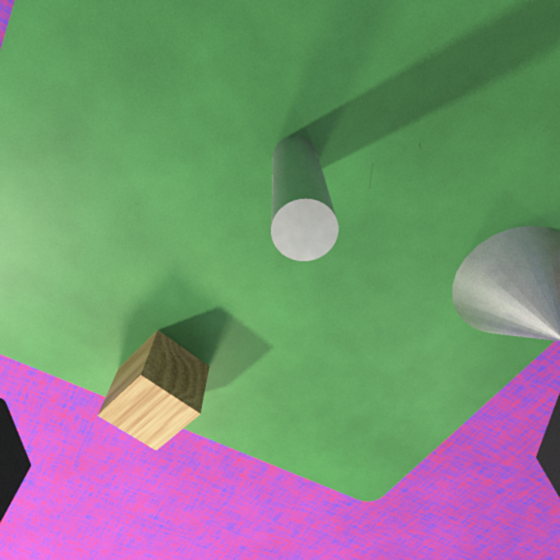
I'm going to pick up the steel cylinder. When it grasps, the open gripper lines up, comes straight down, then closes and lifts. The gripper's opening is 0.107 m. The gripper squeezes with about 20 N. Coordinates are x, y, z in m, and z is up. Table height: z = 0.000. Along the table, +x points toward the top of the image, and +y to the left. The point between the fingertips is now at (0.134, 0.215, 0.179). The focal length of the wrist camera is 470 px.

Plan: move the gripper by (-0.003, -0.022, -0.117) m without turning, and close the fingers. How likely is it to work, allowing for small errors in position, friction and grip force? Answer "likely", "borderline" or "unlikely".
borderline

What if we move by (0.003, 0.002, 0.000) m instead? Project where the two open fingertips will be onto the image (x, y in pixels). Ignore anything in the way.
(6, 423) and (539, 414)

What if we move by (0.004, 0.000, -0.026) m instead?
(65, 339) and (497, 332)
